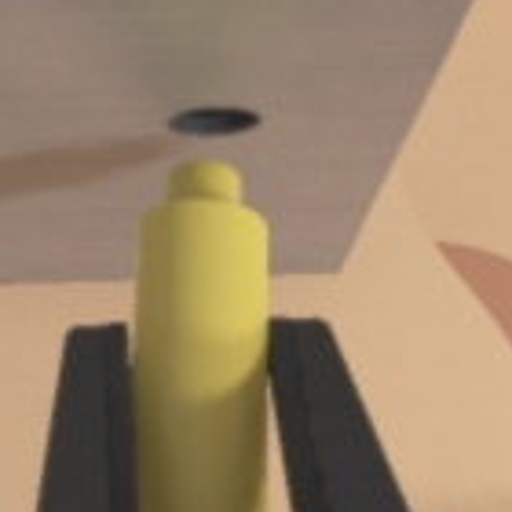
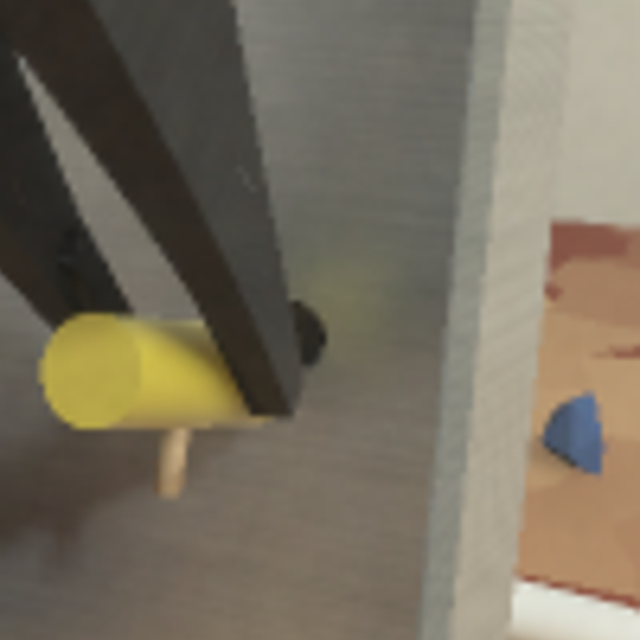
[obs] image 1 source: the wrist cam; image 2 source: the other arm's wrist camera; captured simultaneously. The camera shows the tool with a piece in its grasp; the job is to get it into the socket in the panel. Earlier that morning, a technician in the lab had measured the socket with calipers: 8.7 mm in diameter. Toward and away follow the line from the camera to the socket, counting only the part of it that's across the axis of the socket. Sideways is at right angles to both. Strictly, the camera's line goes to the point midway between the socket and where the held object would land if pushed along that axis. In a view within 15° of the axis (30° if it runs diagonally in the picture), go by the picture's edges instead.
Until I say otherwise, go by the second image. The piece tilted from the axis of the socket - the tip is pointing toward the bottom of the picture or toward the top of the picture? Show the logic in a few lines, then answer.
Tip at (268, 376)
30 mm back along its center line: (156, 373)
If it were straight, that would be at (169, 423)
The difference has a component of 50.6 px toward the top of the picture
At about 8.53 px/mm, that's 50.6 / 8.53 = 5.9 mm
Its back end leans asin(5.9 / 30) = 11° that way, so its tip points toward the bottom of the picture
Final answer: Down
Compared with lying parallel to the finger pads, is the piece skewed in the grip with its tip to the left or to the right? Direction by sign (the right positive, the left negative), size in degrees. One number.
+4
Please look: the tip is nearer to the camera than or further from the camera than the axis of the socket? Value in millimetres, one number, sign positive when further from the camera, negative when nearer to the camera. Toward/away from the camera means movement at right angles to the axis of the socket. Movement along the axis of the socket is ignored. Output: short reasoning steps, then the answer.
The second image: tip at (268, 376), socket at (291, 336)
The first image: tip at (202, 177), socket at (213, 122)
Let g be the gap along the axis, d the offset away from the second image's camera, and s the offset downward in the second image
s ≈ 3.4 mm
In the second image it looks 4.8 mm out along the axis: 0.41 g + 0.91 d - 0.01 s = 4.8
In the first image it looks 5.5 mm out along the axis: 0.95 g + 0.14 d + 0.26 s = 5.5
Solving: g = 4.4 mm, d = 3.3 mm
Final answer: +3.3
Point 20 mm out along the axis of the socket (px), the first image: (226, 323)
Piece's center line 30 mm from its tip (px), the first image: (198, 474)
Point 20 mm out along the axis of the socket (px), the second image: (230, 363)
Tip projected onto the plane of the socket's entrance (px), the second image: (280, 370)
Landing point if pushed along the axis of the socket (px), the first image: (200, 136)
